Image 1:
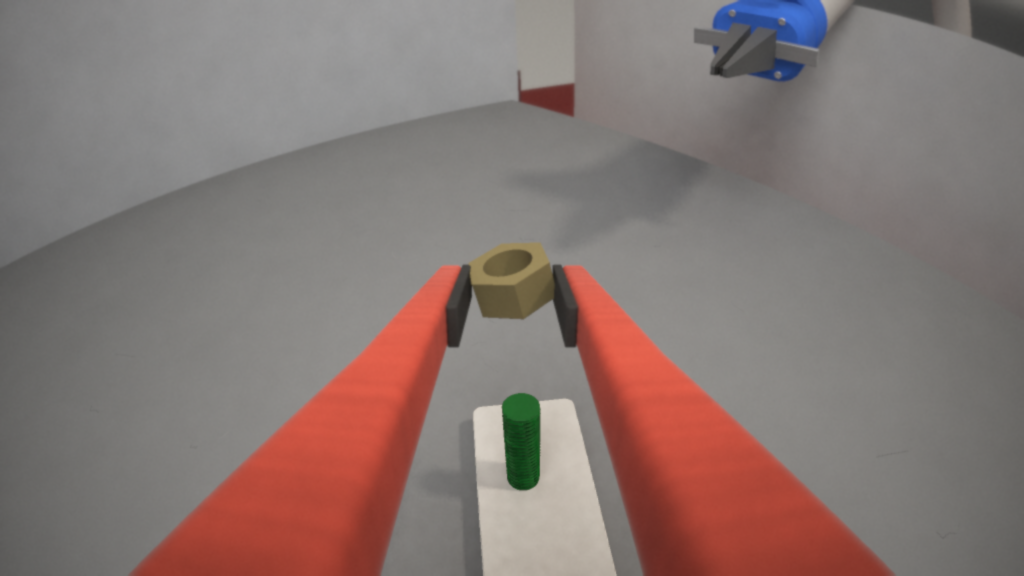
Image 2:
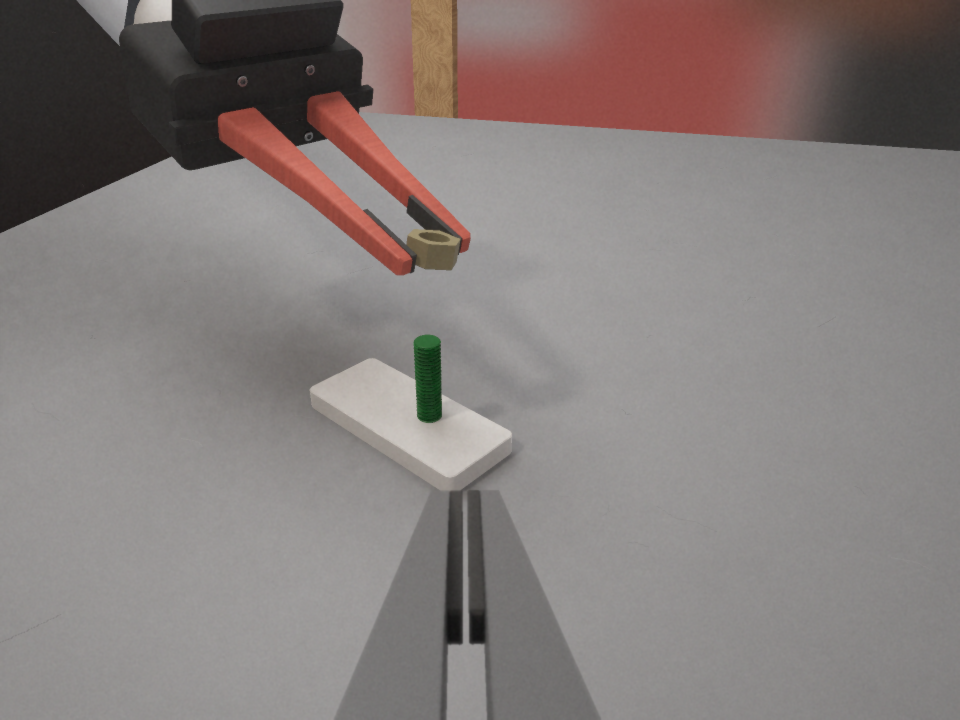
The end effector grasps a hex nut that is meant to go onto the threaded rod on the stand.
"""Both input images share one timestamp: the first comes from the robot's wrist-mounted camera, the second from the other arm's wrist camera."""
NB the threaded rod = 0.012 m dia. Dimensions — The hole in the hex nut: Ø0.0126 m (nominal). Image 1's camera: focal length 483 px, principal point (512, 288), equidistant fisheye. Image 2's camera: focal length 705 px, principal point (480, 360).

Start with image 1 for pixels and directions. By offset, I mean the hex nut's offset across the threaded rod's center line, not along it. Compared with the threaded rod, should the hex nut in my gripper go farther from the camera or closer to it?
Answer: It should go closer to the camera.
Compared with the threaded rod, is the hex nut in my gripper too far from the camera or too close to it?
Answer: It's too far from the camera.
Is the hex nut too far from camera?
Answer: Yes
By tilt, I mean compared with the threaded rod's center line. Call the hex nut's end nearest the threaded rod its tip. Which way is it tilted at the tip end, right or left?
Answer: right
